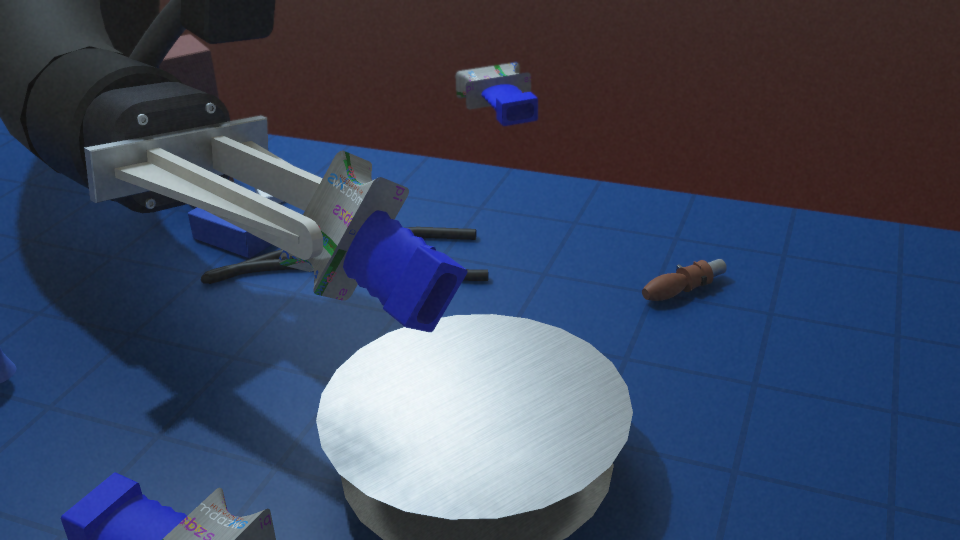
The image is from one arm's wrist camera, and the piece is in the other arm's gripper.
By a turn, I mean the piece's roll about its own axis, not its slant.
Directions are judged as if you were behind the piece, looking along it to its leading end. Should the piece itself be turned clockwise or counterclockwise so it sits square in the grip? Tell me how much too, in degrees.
28° clockwise
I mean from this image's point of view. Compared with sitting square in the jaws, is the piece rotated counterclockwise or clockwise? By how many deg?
28° clockwise
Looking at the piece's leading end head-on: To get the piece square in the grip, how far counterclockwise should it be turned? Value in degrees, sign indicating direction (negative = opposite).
28
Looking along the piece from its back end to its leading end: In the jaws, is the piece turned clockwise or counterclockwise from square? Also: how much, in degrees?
28° counterclockwise
